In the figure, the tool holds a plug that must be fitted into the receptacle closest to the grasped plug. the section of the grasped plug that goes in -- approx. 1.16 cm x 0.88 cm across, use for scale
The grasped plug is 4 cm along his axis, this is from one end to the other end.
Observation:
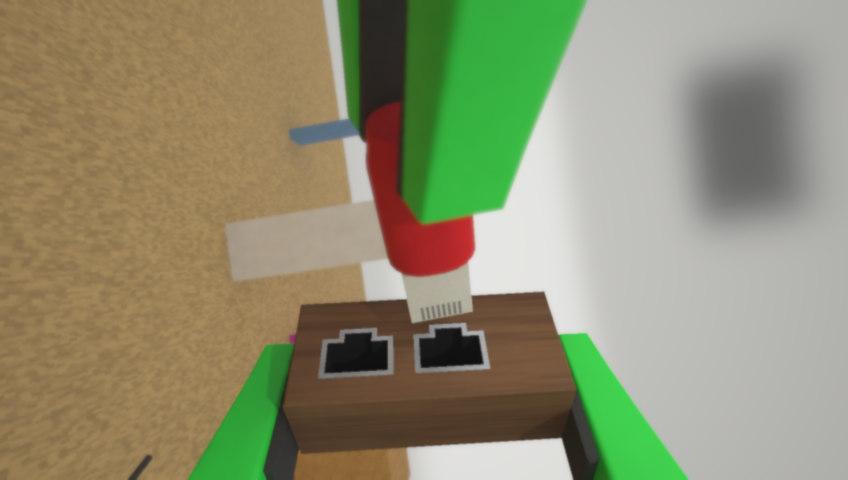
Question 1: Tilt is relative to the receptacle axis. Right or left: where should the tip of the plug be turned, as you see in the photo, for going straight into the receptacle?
left
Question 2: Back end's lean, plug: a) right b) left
b
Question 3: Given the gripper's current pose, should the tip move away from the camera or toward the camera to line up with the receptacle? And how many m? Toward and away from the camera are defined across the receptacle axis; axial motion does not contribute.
toward, 0.0049 m
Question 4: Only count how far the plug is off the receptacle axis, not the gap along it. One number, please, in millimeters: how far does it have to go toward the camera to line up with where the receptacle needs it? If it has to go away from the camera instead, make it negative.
+4.9 mm
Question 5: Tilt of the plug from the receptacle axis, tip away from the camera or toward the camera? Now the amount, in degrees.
away, 1°
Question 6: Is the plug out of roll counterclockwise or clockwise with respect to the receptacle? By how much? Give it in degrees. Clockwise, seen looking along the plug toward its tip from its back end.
counterclockwise, 5°
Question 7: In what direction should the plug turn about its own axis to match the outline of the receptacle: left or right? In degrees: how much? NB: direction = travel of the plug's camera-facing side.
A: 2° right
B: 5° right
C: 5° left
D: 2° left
C
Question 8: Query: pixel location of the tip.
(439, 305)
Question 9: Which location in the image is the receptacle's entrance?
(450, 351)
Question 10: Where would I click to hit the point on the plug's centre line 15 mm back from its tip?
(430, 248)
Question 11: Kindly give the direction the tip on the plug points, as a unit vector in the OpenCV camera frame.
[0.13, 0.74, 0.66]
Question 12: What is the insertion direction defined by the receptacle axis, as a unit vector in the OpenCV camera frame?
[0.03, 0.75, 0.66]
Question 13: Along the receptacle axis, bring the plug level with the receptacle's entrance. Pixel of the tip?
(439, 331)
